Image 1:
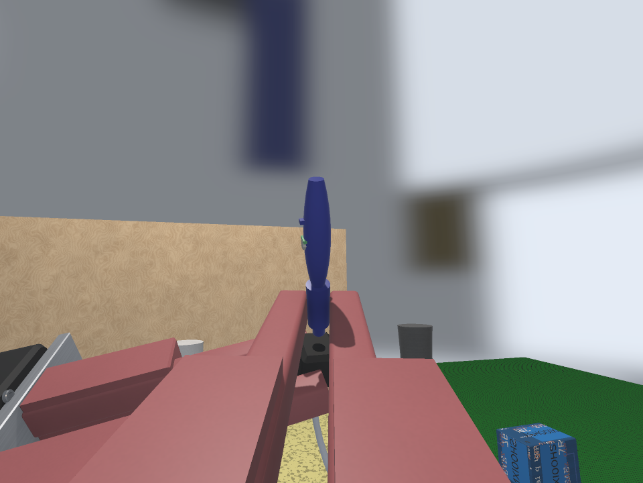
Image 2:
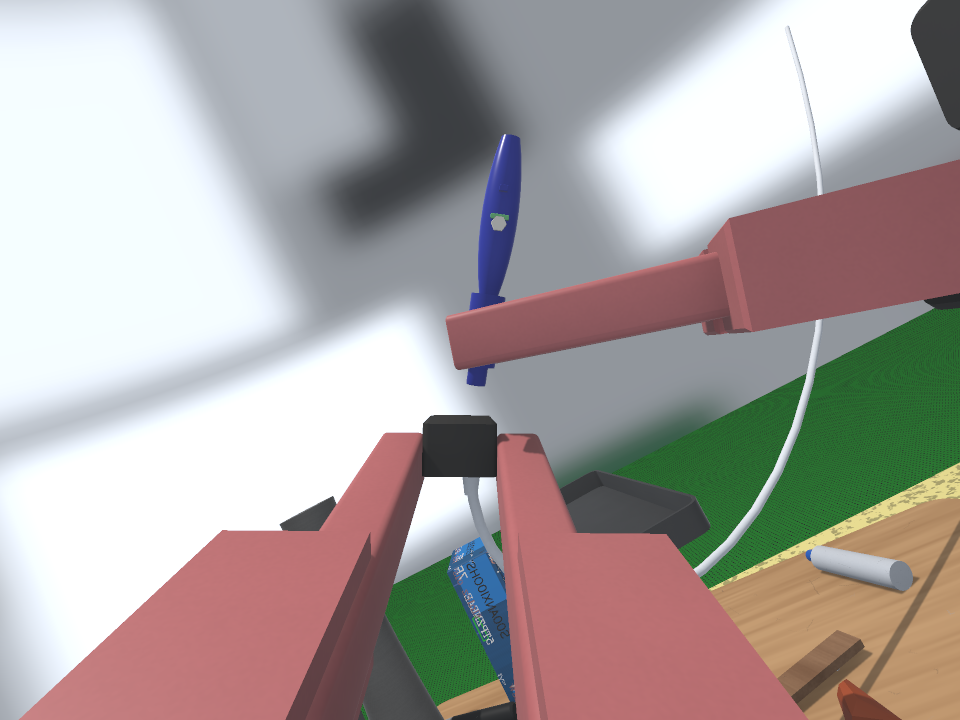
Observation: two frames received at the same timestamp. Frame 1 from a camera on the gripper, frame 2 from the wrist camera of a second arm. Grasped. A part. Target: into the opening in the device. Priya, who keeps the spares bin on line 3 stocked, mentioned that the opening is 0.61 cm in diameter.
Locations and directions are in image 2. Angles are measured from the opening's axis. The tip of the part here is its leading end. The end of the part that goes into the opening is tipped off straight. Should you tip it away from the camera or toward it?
toward
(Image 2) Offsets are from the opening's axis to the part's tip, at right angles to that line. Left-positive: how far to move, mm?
1.0 mm
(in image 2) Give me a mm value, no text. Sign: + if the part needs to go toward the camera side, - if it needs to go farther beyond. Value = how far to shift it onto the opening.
-1.5
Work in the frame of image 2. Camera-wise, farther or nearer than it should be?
Nearer
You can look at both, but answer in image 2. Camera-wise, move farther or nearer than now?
Farther
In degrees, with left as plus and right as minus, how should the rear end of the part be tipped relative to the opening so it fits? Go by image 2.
+7°
